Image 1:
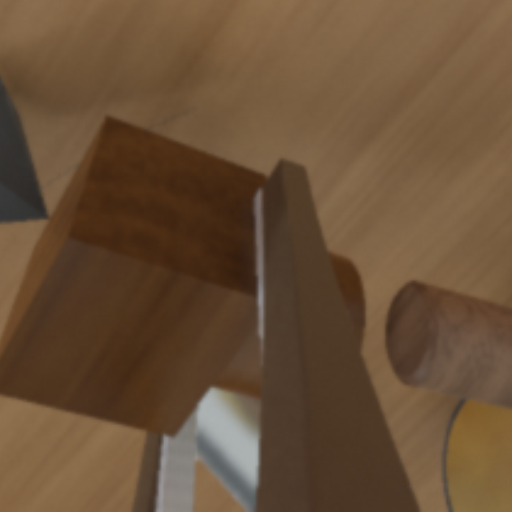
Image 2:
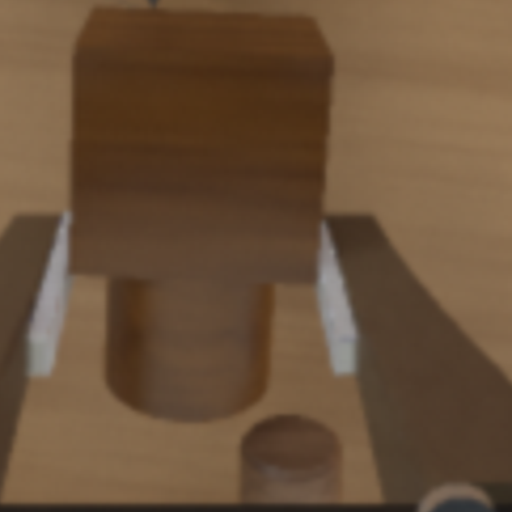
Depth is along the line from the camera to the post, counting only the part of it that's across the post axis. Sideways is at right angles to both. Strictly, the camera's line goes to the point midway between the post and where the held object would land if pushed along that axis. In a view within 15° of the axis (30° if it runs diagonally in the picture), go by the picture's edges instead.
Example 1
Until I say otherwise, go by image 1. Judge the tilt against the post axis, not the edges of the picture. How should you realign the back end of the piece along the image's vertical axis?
Tilt it down
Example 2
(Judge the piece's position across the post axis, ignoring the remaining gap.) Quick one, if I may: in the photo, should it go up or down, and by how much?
Up, 2.4 mm
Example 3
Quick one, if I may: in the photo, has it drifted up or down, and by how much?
Down, 2.4 mm
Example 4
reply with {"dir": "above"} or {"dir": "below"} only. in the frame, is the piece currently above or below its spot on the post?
{"dir": "below"}
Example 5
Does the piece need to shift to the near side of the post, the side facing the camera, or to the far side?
near
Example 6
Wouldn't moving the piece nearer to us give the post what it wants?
Yes
